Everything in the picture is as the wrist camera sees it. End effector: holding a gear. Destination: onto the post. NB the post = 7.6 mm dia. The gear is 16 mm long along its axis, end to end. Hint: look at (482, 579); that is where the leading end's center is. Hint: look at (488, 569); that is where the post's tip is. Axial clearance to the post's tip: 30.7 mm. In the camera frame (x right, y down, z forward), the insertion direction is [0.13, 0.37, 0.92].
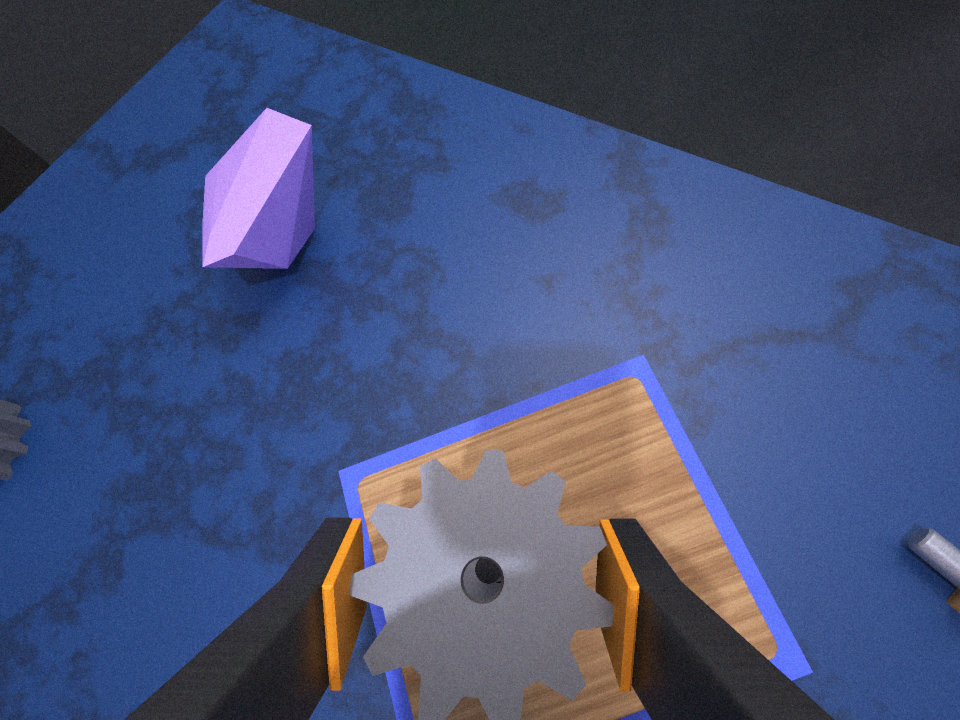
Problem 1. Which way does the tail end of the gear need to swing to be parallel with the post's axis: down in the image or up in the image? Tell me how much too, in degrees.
down, 1°
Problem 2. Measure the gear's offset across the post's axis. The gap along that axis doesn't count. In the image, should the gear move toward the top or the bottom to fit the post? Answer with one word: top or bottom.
top
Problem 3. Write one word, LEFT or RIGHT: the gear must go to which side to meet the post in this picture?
LEFT
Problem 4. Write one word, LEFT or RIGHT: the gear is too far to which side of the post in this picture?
RIGHT
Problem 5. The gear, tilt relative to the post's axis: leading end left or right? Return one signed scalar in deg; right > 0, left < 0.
-8
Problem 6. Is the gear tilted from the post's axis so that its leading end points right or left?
left
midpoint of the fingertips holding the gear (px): (480, 563)
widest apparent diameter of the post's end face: 29 px
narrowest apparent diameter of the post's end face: 26 px
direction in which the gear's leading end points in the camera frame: [0.00, 0.39, 0.92]
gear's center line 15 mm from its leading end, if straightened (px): (472, 580)
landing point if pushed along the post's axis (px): (496, 576)
